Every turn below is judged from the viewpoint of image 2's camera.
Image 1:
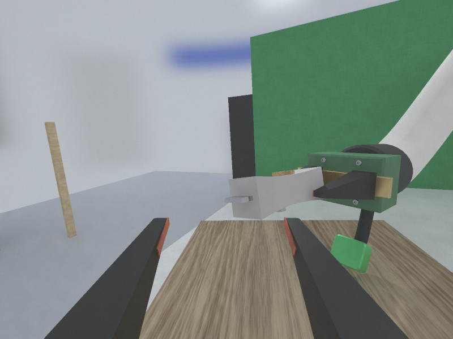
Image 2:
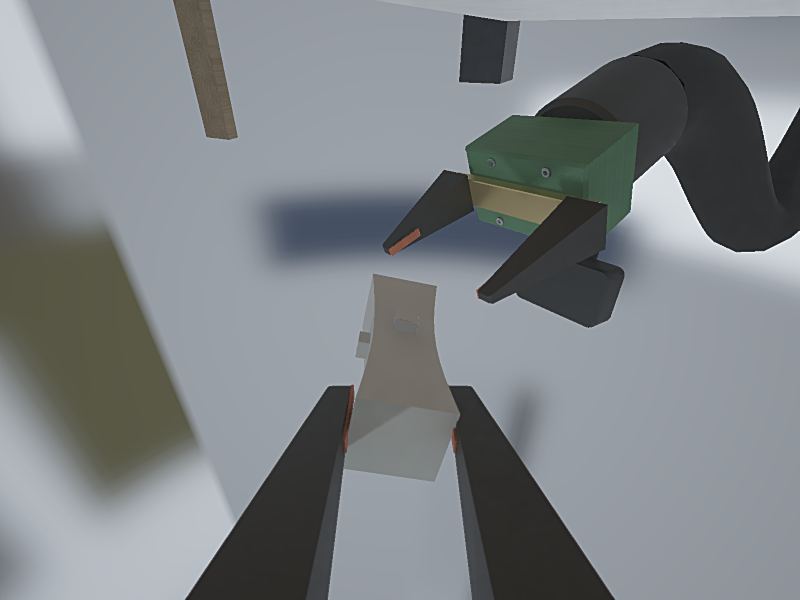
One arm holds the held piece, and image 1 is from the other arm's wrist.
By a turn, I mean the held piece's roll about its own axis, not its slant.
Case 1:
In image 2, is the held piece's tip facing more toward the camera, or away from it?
away
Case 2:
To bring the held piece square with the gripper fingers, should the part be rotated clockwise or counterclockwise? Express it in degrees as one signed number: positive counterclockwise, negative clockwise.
+12.1
